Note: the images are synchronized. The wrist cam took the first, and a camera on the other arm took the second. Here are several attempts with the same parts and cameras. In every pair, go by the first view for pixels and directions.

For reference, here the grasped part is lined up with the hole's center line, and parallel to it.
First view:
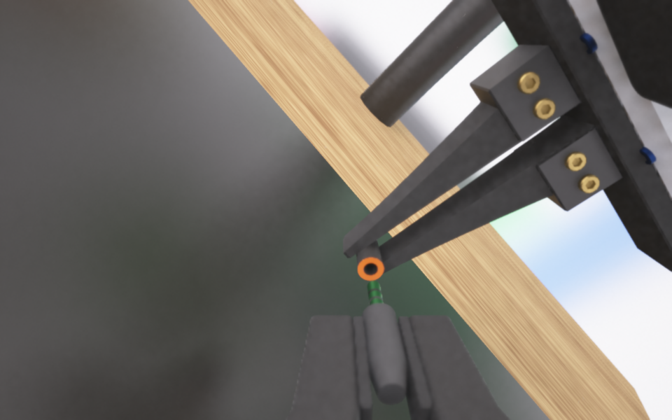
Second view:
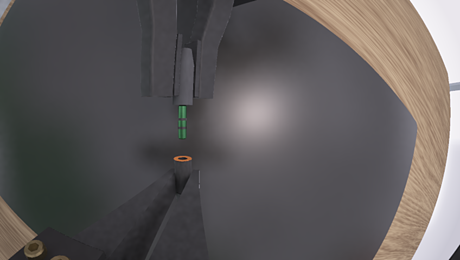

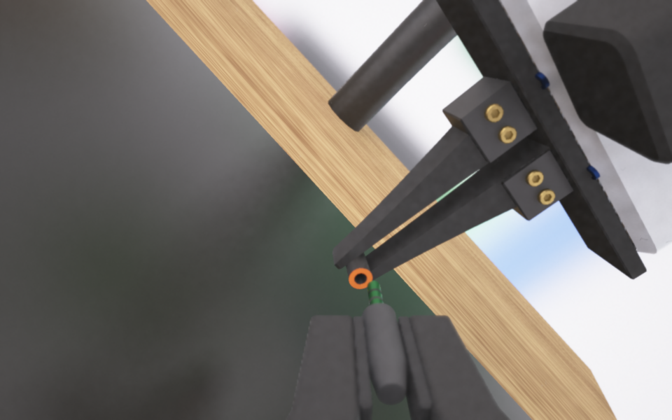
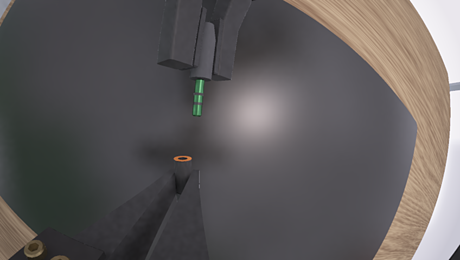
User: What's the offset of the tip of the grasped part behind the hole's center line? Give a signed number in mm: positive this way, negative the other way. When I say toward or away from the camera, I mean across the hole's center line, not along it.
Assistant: -8.7
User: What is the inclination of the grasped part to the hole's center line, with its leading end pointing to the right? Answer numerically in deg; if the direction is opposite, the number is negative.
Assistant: 5
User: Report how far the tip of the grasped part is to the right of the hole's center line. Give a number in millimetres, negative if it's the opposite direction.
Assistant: 3.0

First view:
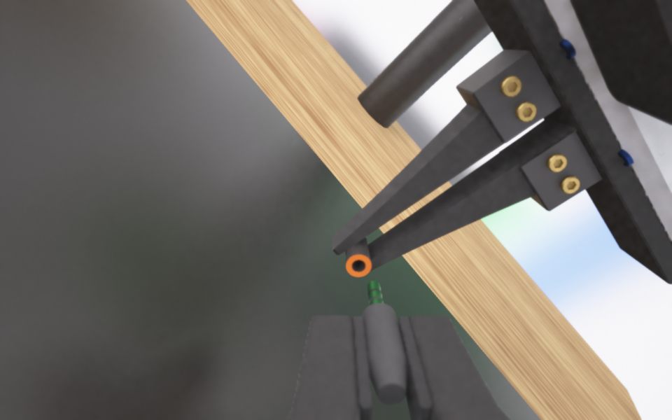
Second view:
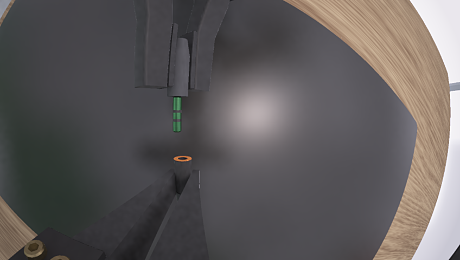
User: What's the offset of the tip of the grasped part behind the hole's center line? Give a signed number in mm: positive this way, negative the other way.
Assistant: -0.3
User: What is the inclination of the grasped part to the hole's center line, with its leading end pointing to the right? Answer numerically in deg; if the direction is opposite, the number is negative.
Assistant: 0
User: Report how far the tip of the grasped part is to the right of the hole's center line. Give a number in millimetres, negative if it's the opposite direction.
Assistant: 3.4

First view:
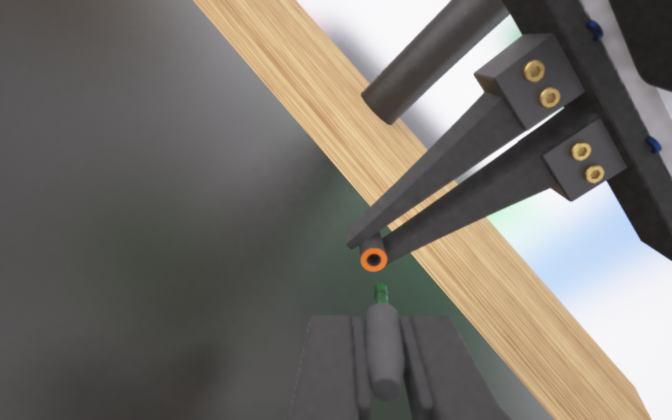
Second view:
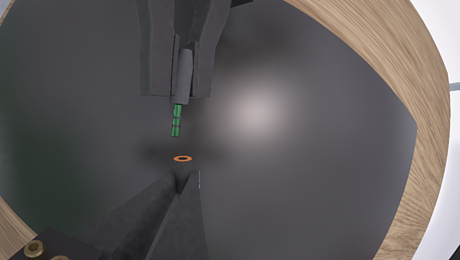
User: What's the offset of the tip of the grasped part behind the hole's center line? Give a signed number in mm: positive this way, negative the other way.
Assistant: 3.7
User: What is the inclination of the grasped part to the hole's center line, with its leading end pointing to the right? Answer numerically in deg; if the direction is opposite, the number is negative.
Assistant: 4
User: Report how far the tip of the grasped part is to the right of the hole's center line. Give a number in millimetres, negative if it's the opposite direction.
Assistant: 0.4

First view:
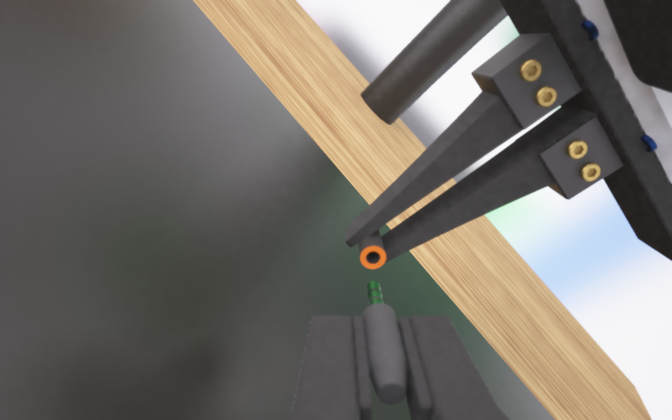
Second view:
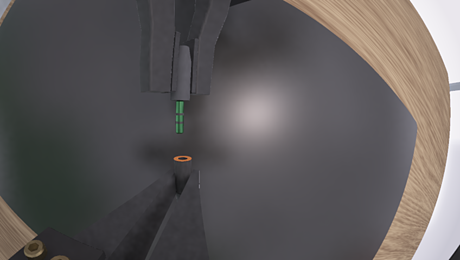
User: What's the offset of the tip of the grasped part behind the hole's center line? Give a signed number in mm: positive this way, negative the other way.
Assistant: 2.6
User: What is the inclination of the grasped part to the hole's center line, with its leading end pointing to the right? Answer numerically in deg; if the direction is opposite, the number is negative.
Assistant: 0
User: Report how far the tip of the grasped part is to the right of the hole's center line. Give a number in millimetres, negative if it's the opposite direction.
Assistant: -1.3

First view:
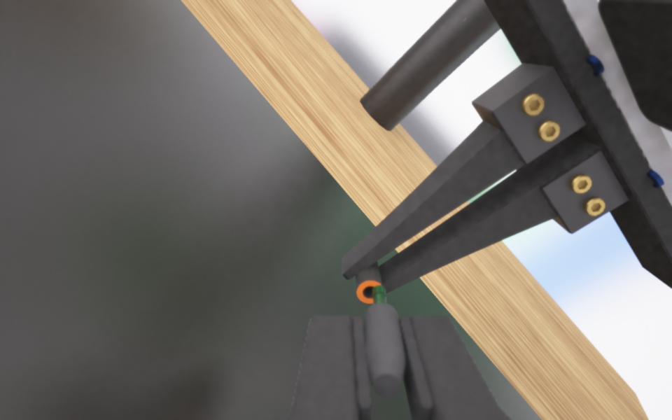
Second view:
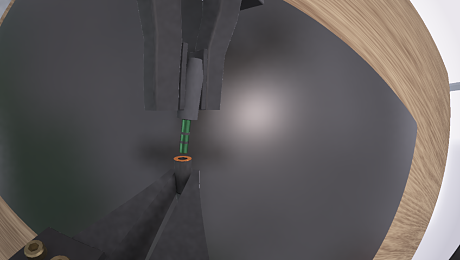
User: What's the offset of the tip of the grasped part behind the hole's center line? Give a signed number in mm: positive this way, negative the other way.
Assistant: -2.6
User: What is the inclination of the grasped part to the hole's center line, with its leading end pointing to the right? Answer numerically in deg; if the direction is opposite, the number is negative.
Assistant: 3
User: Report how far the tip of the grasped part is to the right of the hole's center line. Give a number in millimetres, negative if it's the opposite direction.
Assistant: 2.5
